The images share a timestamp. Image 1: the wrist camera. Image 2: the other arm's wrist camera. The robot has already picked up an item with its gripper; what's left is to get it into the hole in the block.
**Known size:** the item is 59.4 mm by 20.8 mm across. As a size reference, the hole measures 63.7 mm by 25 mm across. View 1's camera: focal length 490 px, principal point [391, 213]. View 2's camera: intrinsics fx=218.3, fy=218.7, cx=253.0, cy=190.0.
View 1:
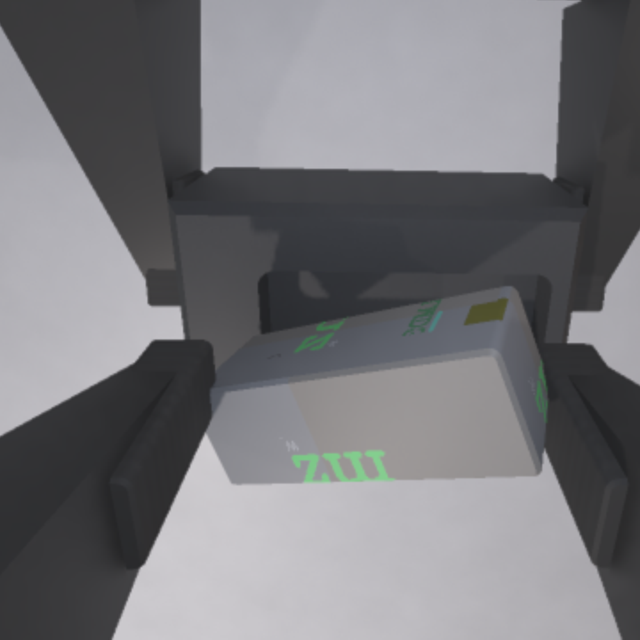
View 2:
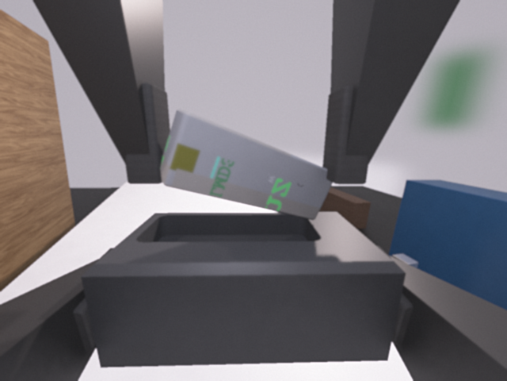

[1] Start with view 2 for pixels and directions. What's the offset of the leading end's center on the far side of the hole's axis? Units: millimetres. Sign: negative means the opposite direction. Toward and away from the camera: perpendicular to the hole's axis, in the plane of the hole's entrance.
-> 0.3
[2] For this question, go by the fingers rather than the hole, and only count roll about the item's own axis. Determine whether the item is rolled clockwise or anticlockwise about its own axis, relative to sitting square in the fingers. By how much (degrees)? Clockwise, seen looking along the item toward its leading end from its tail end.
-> anticlockwise, 24 degrees
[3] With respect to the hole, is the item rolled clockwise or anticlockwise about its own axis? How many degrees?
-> anticlockwise, 23 degrees
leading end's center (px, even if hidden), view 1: [385, 358]
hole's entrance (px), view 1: [404, 324]
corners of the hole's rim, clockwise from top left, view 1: [256, 270], [554, 274], [540, 373], [263, 371]
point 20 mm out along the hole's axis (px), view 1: [409, 382]
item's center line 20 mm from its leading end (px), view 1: [341, 428]
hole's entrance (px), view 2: [231, 226]
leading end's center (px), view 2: [243, 195]
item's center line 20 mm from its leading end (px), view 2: [263, 145]
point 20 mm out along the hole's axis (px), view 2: [230, 175]
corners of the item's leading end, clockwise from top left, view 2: [161, 167], [288, 201], [313, 220], [164, 185]
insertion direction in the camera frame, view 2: [-0.01, 0.97, 0.25]
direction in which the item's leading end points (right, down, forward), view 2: [-0.37, 0.91, 0.21]
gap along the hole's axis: 12.1 mm
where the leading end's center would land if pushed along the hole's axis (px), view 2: [243, 225]
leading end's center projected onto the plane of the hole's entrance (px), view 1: [384, 326]
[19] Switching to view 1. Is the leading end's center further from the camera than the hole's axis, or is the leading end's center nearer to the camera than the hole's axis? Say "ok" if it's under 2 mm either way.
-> ok
